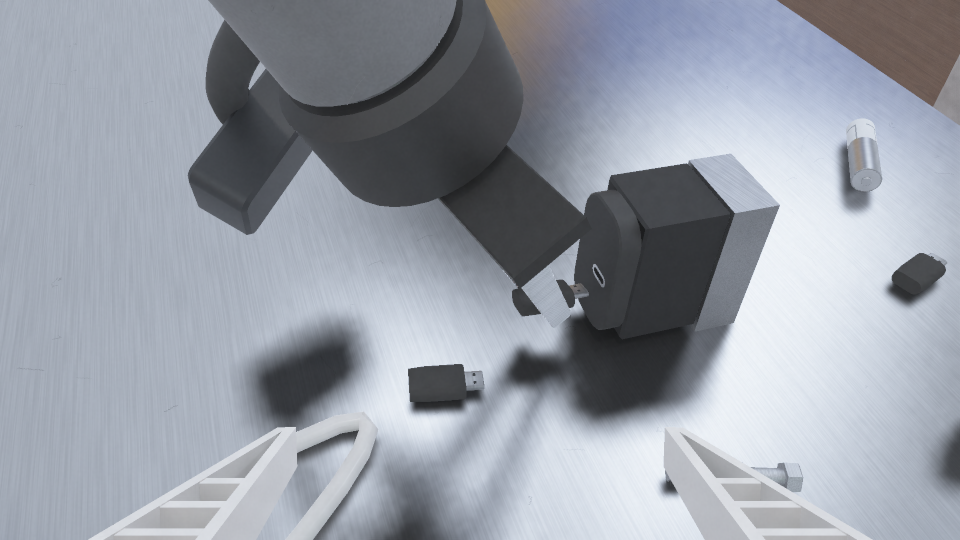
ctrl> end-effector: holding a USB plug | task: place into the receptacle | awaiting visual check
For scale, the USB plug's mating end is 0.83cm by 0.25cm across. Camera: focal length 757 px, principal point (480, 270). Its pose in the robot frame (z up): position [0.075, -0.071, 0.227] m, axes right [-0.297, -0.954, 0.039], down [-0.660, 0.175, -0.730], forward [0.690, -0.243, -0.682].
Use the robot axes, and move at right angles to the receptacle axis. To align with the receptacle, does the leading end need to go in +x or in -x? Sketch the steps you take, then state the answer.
Move down in the image ≈ -4.3 mm, along [-0.73, 0.00, -0.68]
Move away from the camera ≈ -7.6 mm, along [0.68, 0.00, -0.73]
x: -4.3 × -0.73 + -7.6 × 0.68 = -2.0 mm
Final answer: -x
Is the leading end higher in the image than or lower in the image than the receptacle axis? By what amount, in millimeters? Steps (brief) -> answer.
Leading end at (584, 289), receptacle at (598, 275)
Gap along the axis ≈ 3.6 mm
Pushed straight in, it lands at (593, 287)
Its miss has a component of 11.2 px down in the image
Scale that way ≈ 2.61 px/mm
Offset = 11.2 / 2.61 = 4.3 mm
Final answer: lower, 4.3 mm
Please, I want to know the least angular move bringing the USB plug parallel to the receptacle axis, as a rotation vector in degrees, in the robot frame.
[0, 0, 0]
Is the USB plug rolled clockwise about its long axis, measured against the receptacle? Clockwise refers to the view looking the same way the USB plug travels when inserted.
no
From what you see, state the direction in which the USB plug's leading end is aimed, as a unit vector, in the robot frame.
[0.00, -1.00, 0.00]
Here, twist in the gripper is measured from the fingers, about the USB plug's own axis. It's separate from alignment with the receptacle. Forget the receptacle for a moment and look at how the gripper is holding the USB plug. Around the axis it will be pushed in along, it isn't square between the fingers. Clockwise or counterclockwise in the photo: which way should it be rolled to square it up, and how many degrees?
clockwise, 16 degrees
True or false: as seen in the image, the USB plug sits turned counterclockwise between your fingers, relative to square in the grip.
True
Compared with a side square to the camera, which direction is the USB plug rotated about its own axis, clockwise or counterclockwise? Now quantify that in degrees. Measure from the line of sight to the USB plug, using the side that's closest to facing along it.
clockwise, 32 degrees
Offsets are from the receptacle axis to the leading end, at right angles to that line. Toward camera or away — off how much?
7.6 mm away from the camera.
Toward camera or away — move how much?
7.6 mm toward the camera.
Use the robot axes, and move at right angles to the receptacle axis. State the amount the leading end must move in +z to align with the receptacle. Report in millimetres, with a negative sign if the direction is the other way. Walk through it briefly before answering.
Move down in the image ≈ -4.3 mm, along [-0.73, 0.00, -0.68]
Move away from the camera ≈ -7.6 mm, along [0.68, 0.00, -0.73]
z: -4.3 × -0.68 + -7.6 × -0.73 = 8.5 mm
Final answer: 8.5
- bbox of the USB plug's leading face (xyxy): [580, 283, 589, 296]
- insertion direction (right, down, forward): [0.95, -0.18, 0.24]
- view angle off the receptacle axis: 67 degrees
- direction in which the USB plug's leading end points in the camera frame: [0.95, -0.18, 0.24]
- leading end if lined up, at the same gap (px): (589, 277)
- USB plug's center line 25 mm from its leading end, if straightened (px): (524, 301)
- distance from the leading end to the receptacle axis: 8.7 mm
